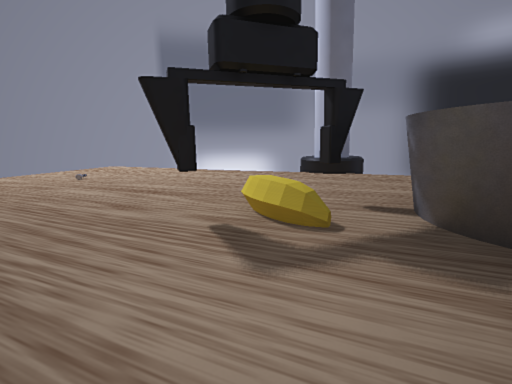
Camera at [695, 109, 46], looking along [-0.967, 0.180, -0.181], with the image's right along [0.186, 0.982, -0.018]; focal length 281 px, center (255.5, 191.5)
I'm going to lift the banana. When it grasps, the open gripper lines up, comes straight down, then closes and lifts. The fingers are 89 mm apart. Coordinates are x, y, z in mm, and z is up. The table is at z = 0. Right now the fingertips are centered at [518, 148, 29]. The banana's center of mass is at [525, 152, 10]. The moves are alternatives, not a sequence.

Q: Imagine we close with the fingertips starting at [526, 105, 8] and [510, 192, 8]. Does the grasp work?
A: Yes

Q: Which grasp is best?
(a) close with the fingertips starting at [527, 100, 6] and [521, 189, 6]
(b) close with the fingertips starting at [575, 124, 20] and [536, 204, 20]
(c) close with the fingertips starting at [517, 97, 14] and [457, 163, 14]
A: (a)

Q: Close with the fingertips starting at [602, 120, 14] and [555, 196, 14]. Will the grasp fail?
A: Yes.

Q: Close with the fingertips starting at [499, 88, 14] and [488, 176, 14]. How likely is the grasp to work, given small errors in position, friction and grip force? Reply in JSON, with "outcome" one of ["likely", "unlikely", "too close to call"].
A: {"outcome": "too close to call"}

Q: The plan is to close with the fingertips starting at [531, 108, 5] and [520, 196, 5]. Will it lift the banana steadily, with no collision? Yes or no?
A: Yes

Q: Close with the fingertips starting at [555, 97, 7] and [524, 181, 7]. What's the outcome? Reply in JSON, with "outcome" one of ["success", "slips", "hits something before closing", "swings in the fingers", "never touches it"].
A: {"outcome": "success"}

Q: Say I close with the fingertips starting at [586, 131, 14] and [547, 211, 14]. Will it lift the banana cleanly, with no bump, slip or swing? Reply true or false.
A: false
